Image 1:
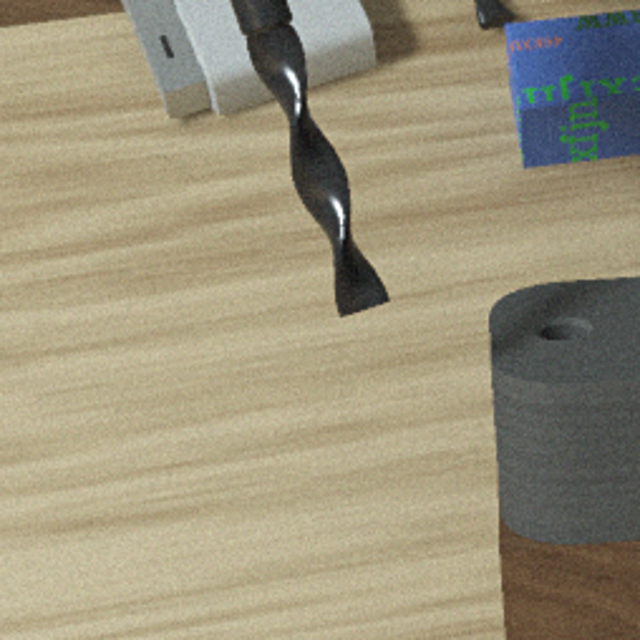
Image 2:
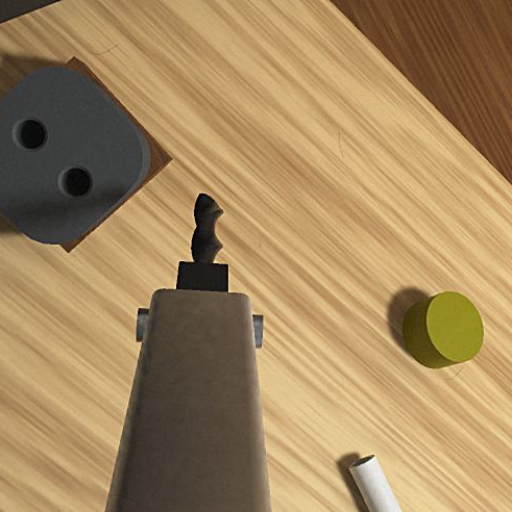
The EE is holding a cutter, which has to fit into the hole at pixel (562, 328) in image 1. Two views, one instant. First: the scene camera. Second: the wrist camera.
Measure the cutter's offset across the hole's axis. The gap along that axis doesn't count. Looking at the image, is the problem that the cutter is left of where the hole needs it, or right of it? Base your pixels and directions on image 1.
It's left of it.
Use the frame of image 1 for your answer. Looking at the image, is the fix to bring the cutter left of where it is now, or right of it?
The fix is to bring it right.
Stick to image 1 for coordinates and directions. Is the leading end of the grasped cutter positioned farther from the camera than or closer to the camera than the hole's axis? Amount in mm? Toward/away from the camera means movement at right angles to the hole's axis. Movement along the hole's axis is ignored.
21.4 mm closer
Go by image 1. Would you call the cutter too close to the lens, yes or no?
Yes
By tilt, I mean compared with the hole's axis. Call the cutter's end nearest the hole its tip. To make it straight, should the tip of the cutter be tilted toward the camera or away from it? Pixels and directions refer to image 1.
The tip should be tilted 16° away from the camera.
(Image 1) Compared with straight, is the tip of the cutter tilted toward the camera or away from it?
The tip is tilted 16° toward the camera.
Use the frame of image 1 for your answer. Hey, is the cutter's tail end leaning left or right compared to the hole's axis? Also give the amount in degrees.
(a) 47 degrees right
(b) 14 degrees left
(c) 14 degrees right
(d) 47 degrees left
b
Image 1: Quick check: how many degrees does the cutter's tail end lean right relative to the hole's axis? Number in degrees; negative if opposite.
-14
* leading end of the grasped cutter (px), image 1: (365, 309)
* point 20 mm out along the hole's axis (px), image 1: (555, 200)
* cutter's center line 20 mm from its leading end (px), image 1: (316, 168)
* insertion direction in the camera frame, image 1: [0.02, 0.94, 0.35]
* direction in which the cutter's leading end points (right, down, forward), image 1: [0.30, 0.95, 0.12]
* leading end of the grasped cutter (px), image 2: (209, 203)
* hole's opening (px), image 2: (75, 182)
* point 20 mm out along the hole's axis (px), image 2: (61, 185)
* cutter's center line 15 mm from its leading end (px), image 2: (207, 231)
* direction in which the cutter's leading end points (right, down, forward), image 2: [-0.05, -0.51, 0.86]
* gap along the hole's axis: 14.0 mm
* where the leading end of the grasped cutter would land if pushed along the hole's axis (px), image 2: (210, 200)
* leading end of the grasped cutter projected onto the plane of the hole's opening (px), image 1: (373, 403)
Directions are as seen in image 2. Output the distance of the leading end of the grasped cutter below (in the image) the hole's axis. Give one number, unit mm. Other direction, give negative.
+4.8
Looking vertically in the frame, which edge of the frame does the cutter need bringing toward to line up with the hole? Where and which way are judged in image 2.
The top edge
